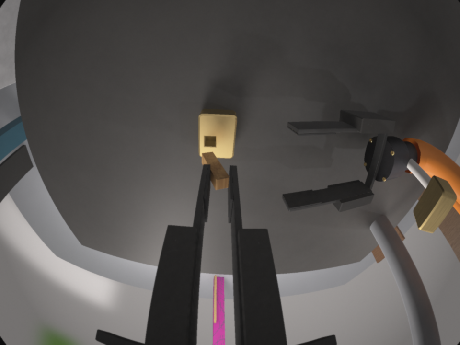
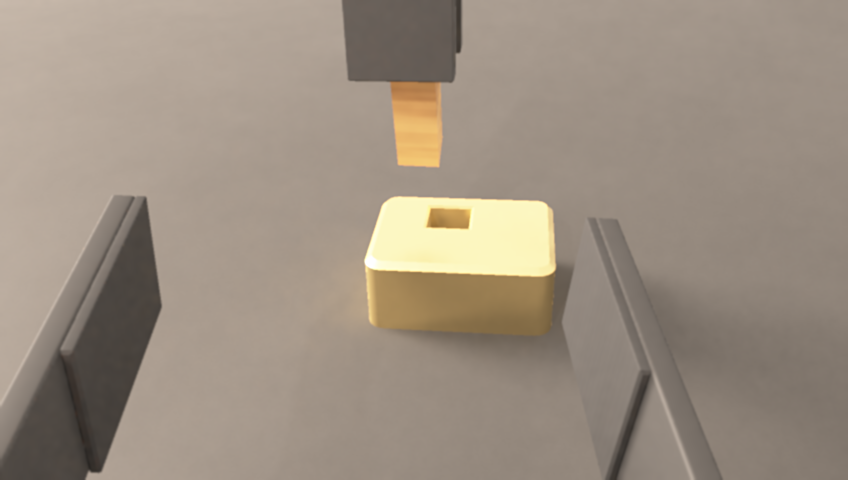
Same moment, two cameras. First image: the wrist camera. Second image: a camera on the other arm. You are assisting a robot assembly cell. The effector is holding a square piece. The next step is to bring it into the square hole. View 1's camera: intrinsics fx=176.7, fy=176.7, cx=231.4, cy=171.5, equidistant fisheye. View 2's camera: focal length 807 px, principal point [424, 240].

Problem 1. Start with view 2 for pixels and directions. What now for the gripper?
Tilt the square piece's tail end 21° further from the camera, pivoting on its tip. Shift the square piece 7 mm to the right and 2 mm nearer to the camera. Then push it straight in.

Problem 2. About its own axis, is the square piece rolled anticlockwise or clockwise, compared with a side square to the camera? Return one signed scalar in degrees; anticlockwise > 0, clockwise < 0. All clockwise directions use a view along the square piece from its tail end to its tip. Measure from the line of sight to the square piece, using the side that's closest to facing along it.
-9

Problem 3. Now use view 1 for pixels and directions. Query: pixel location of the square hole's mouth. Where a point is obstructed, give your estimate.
[210, 141]

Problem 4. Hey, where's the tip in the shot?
[207, 157]

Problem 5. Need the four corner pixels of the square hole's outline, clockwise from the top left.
[204, 135], [216, 136], [215, 146], [204, 146]

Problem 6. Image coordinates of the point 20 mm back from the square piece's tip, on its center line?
[213, 168]

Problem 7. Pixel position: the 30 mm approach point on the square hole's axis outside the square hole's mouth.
[207, 156]

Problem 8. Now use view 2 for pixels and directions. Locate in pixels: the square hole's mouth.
[449, 216]

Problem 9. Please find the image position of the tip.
[420, 152]

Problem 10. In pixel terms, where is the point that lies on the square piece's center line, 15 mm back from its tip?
[417, 110]

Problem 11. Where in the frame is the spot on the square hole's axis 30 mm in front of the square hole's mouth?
[448, 114]

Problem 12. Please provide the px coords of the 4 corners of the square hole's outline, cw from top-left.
[430, 205], [471, 207], [469, 228], [425, 226]

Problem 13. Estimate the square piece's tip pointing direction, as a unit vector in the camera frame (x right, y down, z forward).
[0.04, 0.61, 0.79]

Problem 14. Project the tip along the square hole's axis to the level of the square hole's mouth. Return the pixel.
[422, 213]

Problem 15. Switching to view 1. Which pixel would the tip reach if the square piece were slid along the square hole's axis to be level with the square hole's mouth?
[208, 148]

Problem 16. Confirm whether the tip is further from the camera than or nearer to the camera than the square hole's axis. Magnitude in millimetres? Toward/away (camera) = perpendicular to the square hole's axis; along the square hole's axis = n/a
8 mm further

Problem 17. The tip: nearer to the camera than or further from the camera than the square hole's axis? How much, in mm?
8 mm further
